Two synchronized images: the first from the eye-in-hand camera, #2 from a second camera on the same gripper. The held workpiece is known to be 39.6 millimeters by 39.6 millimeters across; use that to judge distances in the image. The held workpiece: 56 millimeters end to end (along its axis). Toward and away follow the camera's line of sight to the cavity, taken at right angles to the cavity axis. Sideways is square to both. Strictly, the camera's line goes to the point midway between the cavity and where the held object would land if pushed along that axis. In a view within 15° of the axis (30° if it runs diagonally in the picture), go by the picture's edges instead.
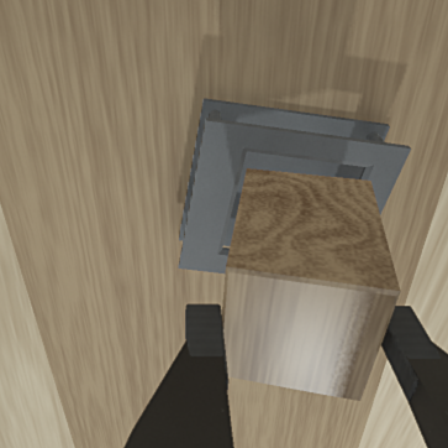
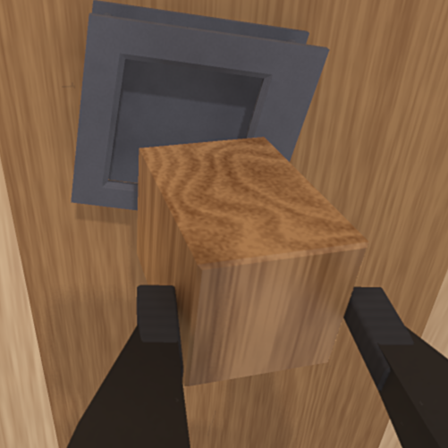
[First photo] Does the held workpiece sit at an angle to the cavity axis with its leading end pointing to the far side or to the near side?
Far side
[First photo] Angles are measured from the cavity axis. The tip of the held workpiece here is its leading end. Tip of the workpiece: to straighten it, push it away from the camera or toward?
Toward
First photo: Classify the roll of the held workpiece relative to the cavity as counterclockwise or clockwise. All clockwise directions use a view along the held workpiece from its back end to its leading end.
Counterclockwise
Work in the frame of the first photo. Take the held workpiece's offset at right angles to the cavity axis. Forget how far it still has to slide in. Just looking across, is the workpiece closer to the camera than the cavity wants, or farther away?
closer
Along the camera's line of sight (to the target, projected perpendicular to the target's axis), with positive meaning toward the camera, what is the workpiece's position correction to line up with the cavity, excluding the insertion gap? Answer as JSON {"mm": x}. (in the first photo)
{"mm": -11.2}
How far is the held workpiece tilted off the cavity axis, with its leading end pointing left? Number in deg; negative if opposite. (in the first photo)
-11
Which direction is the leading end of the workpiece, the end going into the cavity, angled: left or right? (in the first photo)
right
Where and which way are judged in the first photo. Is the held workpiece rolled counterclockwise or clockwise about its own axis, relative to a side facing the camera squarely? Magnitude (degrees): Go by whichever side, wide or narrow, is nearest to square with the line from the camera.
8 degrees clockwise
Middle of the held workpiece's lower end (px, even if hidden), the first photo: [298, 223]
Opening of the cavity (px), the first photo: [290, 212]
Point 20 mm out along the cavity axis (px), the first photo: [300, 241]
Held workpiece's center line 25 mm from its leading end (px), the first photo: [297, 266]
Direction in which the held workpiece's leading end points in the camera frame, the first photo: [0.22, -0.55, 0.81]
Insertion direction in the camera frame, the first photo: [0.02, -0.57, 0.82]
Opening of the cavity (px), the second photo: [181, 134]
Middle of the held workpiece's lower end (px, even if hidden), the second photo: [196, 196]
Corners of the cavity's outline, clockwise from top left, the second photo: [125, 60], [265, 79], [229, 198], [107, 183]
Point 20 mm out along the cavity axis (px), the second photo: [187, 161]
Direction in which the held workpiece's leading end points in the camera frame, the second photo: [-0.20, -0.54, 0.82]
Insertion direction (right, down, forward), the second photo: [0.01, -0.54, 0.84]
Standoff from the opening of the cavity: 23.9 mm
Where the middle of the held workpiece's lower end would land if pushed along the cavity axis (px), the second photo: [189, 162]
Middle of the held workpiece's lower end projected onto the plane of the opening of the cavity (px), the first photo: [285, 189]
